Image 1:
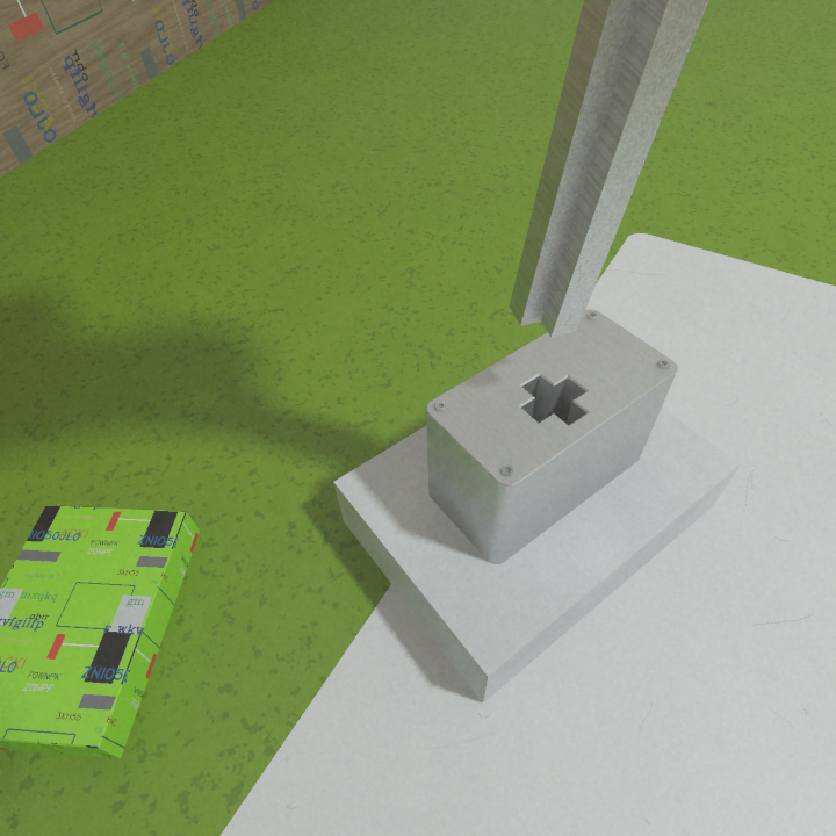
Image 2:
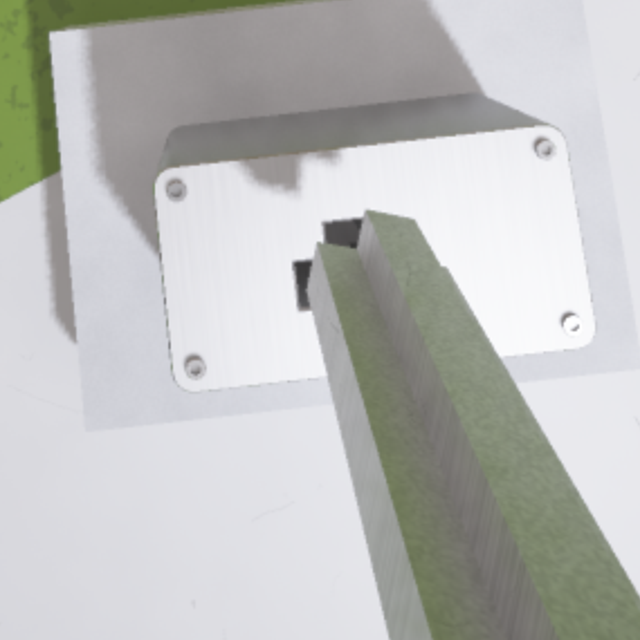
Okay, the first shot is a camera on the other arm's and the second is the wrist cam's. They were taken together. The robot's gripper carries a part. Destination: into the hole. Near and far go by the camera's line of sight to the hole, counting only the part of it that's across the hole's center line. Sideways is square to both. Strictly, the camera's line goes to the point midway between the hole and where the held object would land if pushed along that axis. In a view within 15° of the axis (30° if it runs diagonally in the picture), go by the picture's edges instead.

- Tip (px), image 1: (546, 309)
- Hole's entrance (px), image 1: (553, 398)
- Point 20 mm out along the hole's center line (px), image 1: (561, 361)
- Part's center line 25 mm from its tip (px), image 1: (564, 253)
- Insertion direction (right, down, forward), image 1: [0.04, 0.64, 0.77]
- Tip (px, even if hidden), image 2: (376, 277)
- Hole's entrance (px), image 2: (353, 279)
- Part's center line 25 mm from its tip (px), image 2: (404, 346)
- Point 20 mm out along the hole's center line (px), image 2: (367, 310)
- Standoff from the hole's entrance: 36.0 mm
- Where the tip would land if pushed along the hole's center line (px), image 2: (349, 227)
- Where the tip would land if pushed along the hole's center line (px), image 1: (534, 381)
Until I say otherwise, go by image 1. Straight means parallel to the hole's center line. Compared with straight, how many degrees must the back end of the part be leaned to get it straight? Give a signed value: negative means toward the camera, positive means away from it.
+5°
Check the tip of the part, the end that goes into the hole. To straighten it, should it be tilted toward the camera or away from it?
Toward the camera
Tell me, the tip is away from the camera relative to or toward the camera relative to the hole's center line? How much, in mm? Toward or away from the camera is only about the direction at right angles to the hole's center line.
7.3 mm away
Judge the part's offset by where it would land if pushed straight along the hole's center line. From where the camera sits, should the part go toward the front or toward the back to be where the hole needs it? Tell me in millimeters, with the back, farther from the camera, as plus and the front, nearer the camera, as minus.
-7.3 mm
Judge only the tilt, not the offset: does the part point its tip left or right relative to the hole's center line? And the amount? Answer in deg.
6° left
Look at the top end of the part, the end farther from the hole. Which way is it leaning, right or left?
Right
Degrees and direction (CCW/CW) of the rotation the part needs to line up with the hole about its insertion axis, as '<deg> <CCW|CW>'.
18 CCW
